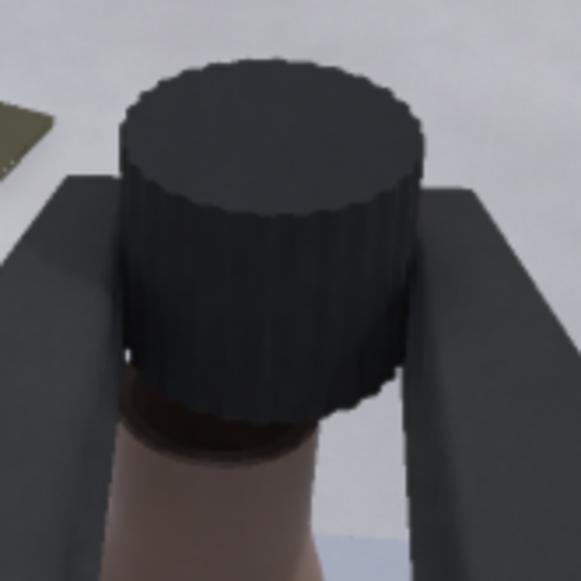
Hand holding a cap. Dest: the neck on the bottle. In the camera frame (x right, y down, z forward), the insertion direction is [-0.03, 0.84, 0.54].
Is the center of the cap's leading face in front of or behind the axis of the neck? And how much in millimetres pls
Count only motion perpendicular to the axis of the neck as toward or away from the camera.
0 mm
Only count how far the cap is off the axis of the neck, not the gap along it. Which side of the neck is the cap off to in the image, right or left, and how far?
Right, 3 mm
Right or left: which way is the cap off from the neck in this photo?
It's off to the right.
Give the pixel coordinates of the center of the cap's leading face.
[264, 333]
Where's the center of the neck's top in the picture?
[217, 394]
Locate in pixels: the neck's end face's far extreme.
[223, 330]
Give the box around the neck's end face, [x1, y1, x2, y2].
[112, 329, 322, 464]
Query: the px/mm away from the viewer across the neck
7.9
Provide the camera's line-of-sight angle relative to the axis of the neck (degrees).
51°
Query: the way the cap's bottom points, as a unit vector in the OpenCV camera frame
[0.01, 0.85, 0.53]
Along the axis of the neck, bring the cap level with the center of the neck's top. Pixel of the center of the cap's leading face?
[258, 398]
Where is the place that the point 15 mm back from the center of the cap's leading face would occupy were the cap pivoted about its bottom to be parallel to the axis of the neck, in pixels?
[279, 173]
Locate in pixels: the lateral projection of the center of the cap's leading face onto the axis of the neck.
[222, 329]
